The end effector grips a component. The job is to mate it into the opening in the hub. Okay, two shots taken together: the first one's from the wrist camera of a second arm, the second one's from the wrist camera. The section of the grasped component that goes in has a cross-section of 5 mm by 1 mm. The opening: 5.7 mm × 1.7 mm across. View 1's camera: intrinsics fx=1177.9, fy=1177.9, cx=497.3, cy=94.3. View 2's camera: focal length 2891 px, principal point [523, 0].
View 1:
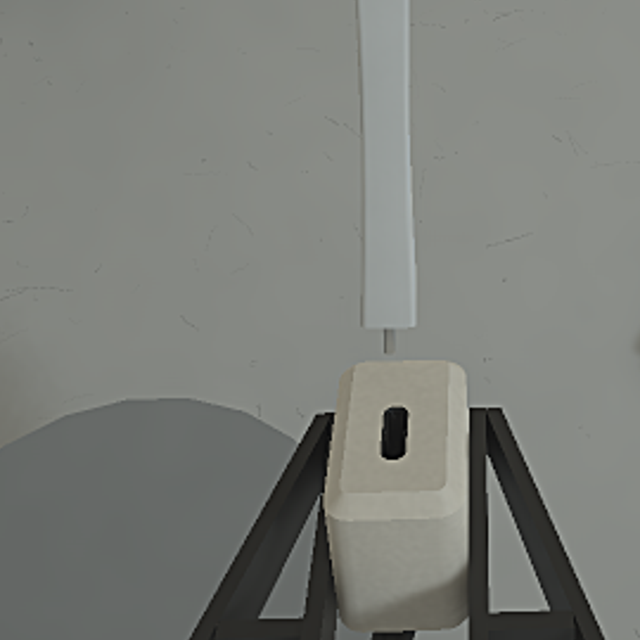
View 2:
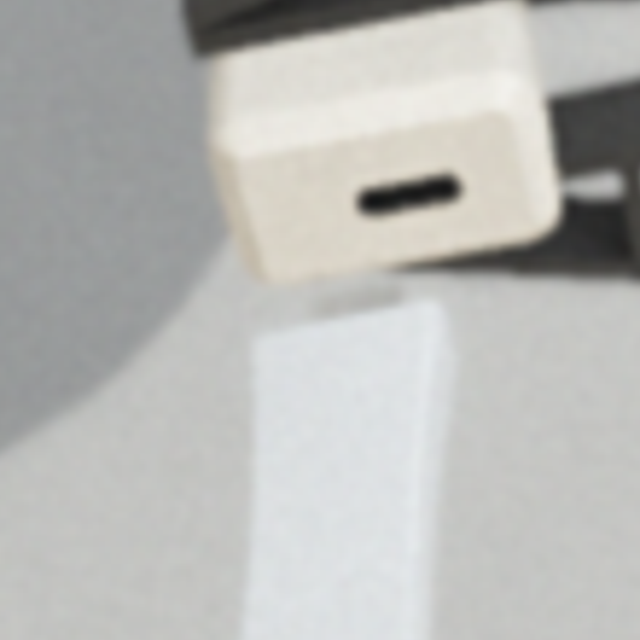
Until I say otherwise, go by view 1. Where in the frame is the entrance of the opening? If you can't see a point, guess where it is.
[394, 432]
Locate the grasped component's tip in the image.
[389, 336]
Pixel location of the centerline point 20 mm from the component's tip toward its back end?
[385, 134]
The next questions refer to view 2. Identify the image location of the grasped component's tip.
[357, 296]
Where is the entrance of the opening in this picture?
[409, 195]
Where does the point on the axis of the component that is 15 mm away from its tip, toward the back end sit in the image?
[345, 474]
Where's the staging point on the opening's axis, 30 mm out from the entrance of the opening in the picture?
[436, 566]
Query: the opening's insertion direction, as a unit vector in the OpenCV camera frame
[-0.08, -0.53, 0.85]
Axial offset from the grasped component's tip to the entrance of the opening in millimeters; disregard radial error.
8.2 mm
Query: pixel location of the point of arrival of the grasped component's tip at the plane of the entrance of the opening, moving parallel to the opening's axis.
[352, 206]
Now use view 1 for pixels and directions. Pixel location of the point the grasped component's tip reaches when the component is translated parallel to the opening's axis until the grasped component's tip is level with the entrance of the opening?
[396, 405]
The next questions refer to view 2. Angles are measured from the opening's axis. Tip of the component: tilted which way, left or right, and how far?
4° to the right
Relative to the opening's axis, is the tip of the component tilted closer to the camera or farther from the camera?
Farther
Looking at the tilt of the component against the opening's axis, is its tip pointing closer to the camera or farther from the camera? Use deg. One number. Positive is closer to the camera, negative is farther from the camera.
-2
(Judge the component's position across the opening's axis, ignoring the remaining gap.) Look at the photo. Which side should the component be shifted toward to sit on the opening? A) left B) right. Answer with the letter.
B
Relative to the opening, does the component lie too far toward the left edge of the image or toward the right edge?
It lies too far toward the left edge.
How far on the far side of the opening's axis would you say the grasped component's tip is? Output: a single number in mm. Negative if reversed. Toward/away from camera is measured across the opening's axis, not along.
0.5
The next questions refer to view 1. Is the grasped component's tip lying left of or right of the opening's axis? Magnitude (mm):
0.4 mm right
